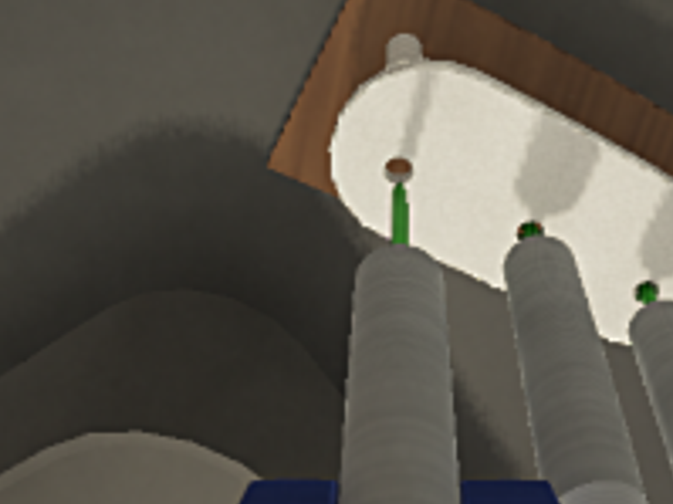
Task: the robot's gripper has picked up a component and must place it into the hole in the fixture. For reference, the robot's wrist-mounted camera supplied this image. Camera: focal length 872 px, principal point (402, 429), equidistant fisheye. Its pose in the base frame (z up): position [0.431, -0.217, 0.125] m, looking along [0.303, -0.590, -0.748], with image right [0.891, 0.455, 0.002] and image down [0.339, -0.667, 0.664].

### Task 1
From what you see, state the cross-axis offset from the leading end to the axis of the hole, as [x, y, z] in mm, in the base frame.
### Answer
[-0.9, 1.4, 0.0]

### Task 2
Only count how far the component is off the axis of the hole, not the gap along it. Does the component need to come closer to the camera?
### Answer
Yes.

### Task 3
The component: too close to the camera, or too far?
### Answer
Too far

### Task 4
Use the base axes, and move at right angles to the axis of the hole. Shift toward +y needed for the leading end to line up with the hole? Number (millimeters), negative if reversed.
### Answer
1.4

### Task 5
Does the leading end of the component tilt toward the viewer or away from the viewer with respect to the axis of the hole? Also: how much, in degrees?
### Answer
0 degrees

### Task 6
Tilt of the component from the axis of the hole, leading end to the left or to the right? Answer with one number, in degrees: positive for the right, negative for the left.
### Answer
0

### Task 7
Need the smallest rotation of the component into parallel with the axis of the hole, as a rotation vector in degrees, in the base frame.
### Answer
[0, 0, 0]
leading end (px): (399, 182)
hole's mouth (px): (398, 171)
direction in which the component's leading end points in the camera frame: [0.00, -0.66, 0.75]
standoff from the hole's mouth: 0.2 mm
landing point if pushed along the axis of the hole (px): (399, 182)
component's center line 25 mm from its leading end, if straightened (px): (399, 277)
